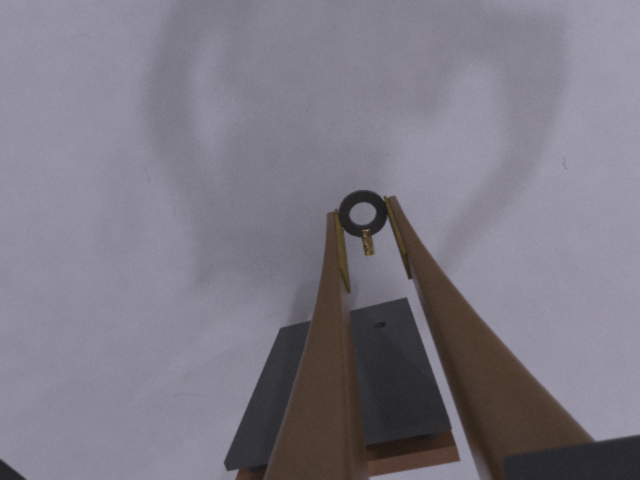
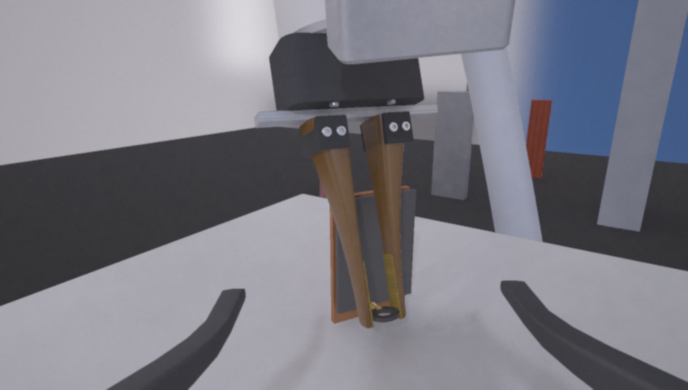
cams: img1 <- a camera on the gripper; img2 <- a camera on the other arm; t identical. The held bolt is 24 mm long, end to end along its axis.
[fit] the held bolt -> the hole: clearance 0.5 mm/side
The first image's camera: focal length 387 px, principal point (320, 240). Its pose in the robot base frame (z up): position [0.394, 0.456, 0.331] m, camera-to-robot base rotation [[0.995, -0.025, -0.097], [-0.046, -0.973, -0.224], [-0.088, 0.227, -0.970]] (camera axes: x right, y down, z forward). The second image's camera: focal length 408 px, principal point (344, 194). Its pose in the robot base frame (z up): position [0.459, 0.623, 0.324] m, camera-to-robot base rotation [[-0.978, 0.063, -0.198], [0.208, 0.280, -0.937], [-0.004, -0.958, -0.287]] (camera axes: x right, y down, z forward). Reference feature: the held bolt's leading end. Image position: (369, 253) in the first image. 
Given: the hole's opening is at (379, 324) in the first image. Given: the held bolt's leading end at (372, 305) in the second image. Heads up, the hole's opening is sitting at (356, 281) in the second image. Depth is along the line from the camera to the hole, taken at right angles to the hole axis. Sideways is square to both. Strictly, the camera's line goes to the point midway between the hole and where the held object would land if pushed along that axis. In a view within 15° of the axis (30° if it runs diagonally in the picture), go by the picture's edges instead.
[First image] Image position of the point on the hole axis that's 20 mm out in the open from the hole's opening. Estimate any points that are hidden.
(365, 276)
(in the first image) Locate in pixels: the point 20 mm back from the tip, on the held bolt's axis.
(360, 203)
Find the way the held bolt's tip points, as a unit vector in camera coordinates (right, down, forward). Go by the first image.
[0.20, 0.89, 0.42]
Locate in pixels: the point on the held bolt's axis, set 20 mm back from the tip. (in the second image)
(387, 316)
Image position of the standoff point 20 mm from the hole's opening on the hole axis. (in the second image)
(371, 296)
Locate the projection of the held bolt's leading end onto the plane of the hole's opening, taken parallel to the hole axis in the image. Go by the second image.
(351, 284)
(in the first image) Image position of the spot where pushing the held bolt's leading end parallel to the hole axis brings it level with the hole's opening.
(388, 321)
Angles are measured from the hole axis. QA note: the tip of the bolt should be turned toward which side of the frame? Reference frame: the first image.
Right
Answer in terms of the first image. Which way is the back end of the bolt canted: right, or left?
It's canted right.
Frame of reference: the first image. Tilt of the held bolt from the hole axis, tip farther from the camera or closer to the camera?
farther
